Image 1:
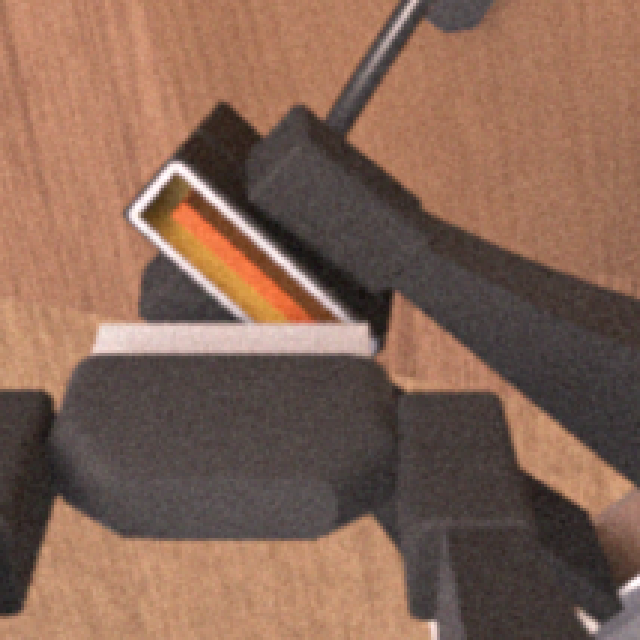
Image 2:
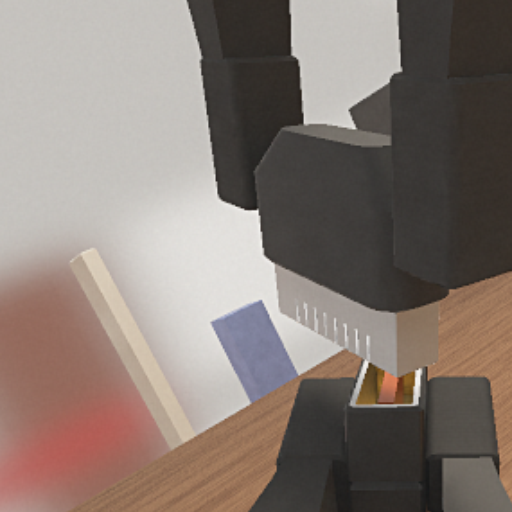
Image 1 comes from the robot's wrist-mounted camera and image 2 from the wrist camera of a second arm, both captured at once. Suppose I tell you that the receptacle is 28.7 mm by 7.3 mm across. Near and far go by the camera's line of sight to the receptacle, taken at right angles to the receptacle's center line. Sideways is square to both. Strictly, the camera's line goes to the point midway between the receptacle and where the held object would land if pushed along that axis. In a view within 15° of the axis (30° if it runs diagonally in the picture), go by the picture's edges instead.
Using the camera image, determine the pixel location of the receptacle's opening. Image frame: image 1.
[253, 281]
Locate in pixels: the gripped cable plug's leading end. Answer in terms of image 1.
[234, 351]
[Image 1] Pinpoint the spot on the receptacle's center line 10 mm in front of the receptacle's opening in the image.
[236, 317]
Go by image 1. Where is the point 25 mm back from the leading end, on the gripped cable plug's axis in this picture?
[220, 495]
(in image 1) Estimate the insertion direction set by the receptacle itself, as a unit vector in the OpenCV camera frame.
[0.17, -0.43, 0.89]
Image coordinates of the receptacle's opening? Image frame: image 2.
[391, 370]
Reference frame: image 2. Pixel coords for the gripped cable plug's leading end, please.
[352, 335]
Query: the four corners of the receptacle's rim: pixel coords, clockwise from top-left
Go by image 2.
[374, 344], [418, 344], [412, 404], [354, 405]
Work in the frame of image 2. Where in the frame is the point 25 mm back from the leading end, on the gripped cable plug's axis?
[342, 151]
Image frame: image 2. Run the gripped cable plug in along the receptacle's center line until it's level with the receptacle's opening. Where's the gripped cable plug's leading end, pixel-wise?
[354, 377]
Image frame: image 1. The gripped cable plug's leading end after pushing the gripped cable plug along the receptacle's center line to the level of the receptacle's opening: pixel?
[244, 328]
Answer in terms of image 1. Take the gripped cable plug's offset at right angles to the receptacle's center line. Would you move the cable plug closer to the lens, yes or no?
Yes
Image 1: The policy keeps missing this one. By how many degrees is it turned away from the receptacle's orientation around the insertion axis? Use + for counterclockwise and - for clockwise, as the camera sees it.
41.8°
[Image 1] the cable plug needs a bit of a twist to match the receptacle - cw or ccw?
cw
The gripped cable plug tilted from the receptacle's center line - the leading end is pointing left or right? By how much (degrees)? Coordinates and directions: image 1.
Left, 9.4°
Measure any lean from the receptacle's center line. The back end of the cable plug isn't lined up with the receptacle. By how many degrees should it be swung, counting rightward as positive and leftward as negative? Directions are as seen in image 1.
-9.4°
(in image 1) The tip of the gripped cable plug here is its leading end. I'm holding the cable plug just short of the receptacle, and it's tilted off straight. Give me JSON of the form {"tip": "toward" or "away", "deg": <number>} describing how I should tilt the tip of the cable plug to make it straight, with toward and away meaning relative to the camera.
{"tip": "away", "deg": 2.2}
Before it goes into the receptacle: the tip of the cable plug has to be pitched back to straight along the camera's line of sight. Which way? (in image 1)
Away from the lens
